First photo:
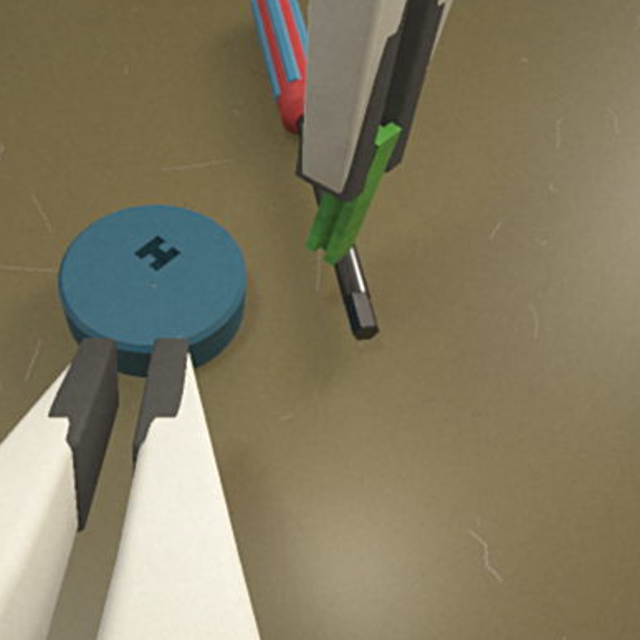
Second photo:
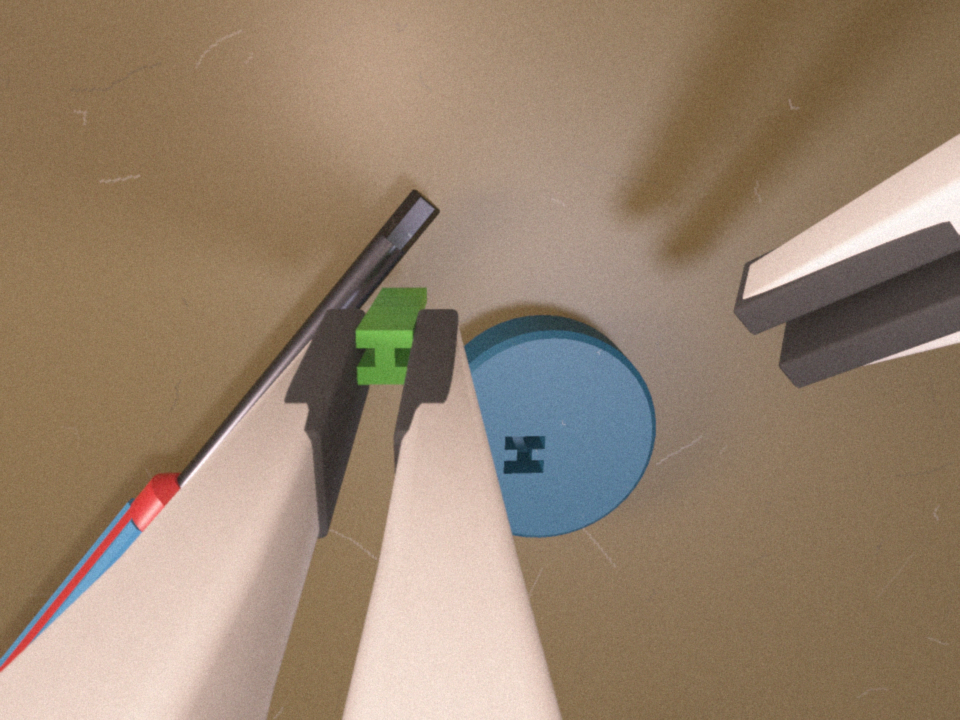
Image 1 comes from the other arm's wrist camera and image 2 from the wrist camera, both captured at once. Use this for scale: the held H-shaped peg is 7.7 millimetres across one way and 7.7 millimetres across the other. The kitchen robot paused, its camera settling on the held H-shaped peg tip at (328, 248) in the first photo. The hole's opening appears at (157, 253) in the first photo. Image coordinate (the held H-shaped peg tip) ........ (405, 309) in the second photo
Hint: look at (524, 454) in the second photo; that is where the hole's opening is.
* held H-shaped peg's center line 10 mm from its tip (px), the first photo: (340, 216)
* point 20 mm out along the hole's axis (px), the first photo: (151, 191)
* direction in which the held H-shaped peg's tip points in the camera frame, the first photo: [-0.13, 0.54, 0.83]
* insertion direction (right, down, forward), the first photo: [0.00, 0.51, 0.86]
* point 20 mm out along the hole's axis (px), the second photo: (543, 503)
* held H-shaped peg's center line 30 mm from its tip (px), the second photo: (387, 352)
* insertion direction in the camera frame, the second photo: [-0.12, -0.32, 0.94]
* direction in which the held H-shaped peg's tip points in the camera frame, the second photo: [0.00, -0.26, 0.97]
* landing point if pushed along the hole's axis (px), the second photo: (403, 298)
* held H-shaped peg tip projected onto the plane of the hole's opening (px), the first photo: (324, 269)
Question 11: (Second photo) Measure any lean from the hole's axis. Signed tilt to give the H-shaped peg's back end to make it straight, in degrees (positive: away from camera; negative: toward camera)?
+6°
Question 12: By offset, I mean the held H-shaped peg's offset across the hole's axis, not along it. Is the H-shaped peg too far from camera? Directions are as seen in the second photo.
No
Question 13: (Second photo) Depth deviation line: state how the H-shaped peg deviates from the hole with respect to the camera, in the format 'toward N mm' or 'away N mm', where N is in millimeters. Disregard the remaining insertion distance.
toward 37.5 mm
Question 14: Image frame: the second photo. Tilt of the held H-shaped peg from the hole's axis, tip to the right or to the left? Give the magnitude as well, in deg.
right, 6 deg
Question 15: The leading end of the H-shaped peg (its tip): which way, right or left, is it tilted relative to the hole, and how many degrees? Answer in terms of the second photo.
Right, 6°
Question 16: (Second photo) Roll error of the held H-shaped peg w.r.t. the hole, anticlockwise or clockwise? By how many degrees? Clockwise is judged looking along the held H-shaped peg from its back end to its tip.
anticlockwise, 2 deg
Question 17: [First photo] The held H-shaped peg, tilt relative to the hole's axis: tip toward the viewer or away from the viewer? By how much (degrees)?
toward, 3 deg
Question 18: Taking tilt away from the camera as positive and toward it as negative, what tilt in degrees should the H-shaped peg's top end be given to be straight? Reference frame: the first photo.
-3°
